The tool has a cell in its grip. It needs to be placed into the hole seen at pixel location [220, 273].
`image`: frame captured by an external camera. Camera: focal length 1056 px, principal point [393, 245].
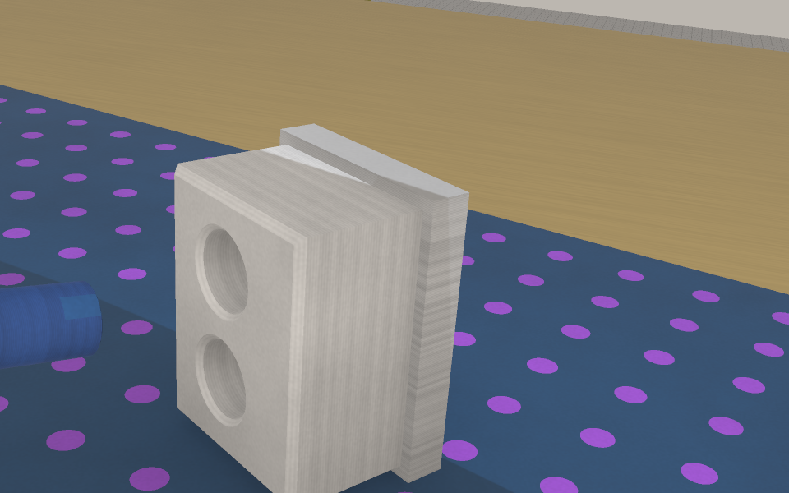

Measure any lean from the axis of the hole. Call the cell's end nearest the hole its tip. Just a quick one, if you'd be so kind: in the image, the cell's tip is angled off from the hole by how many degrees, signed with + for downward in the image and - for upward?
+7°
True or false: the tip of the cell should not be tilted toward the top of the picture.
False
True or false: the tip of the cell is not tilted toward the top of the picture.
True
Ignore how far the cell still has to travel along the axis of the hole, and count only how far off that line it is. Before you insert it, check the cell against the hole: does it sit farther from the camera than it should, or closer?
Farther
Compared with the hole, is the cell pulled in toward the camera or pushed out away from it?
Pushed out
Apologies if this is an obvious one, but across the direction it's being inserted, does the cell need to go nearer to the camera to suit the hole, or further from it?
nearer
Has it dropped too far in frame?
Yes
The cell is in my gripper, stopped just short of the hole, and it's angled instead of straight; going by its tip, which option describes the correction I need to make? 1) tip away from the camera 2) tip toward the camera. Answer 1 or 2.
2
